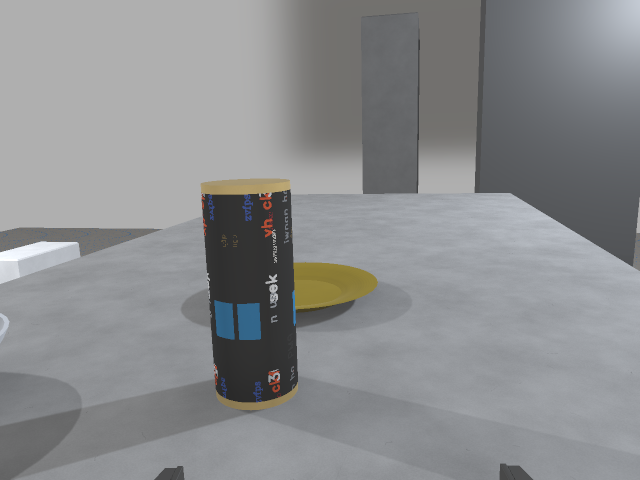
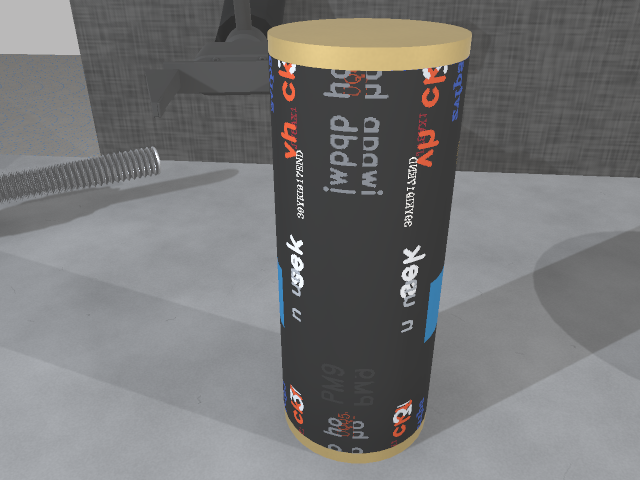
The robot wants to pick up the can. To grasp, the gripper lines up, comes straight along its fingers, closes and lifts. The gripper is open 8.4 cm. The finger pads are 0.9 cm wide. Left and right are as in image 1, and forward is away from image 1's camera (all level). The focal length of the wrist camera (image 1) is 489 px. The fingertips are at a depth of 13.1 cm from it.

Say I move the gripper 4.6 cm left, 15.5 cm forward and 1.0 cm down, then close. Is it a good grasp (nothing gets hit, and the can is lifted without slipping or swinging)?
No

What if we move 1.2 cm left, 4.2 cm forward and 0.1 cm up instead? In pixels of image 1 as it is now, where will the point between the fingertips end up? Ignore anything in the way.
[301, 394]
